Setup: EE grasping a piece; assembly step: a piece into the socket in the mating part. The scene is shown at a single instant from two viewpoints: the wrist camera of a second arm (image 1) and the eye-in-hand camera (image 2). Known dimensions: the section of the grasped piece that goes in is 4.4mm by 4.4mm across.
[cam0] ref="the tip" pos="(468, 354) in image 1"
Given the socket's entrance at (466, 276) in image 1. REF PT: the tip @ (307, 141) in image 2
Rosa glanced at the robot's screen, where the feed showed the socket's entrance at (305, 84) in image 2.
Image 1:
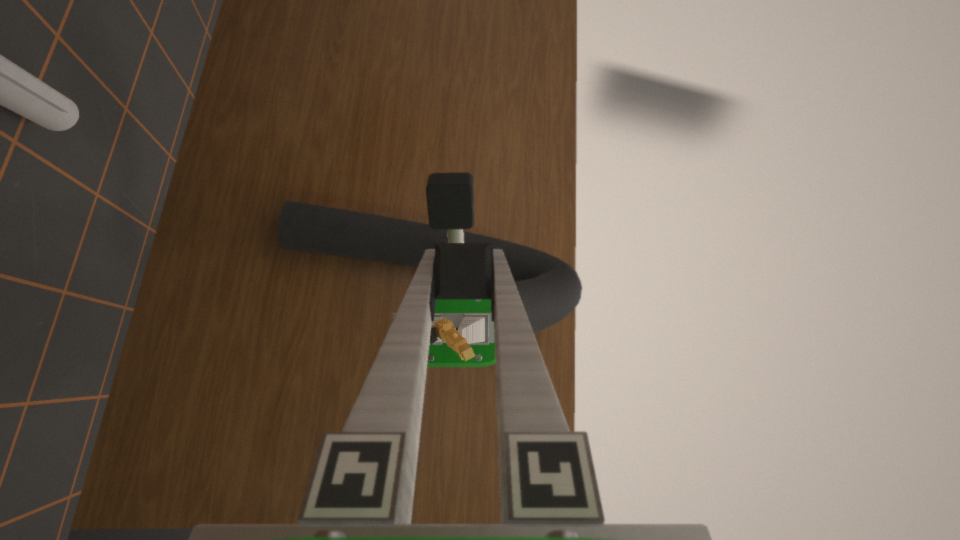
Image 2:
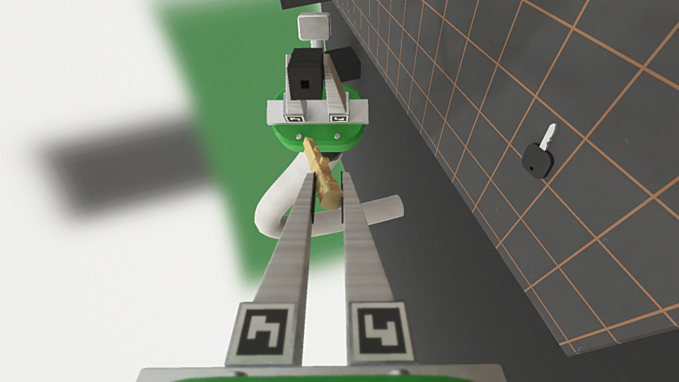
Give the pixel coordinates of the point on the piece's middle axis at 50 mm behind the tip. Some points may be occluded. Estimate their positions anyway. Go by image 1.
(446, 331)
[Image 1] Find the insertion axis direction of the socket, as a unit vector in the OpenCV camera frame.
[0.00, -0.07, -1.00]
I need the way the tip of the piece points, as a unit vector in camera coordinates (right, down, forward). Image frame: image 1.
[0.26, 0.04, -0.97]
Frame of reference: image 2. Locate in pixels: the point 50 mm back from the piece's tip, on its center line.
(327, 187)
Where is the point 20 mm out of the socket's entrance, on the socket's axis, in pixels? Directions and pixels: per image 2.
(301, 100)
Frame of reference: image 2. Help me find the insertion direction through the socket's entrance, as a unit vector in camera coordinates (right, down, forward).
[-0.01, -0.67, 0.75]
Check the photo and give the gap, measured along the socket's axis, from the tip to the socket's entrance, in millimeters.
6 mm
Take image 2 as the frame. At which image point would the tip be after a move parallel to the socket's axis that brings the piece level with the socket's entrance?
(308, 135)
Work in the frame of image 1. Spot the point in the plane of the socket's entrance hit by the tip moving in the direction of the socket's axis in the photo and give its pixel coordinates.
(468, 356)
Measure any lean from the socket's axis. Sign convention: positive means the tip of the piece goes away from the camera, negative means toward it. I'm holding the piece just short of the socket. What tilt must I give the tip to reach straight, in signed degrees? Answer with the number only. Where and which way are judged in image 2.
-9.5
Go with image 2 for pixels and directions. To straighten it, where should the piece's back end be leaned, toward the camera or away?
It should be leaned away from the camera.
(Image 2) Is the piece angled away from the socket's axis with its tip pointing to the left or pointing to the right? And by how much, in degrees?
Left, 13.1°
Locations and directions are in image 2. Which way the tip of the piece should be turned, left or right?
It should be turned to the right.
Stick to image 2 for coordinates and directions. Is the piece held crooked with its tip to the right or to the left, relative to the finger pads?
Left
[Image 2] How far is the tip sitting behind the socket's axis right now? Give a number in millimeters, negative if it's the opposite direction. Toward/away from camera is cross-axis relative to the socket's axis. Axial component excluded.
31
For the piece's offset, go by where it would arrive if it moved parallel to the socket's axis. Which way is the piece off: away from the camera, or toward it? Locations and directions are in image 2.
away
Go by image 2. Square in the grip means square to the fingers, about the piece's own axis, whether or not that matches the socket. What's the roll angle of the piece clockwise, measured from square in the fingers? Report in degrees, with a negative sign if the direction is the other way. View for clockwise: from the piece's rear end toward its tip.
23.4
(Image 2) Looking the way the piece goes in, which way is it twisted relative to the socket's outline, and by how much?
Clockwise, 24.2°
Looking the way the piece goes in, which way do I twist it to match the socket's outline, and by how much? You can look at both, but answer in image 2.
Counterclockwise, 24.2°
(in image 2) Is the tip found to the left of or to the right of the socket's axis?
Right
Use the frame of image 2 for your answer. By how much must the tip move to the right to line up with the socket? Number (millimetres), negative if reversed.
-7
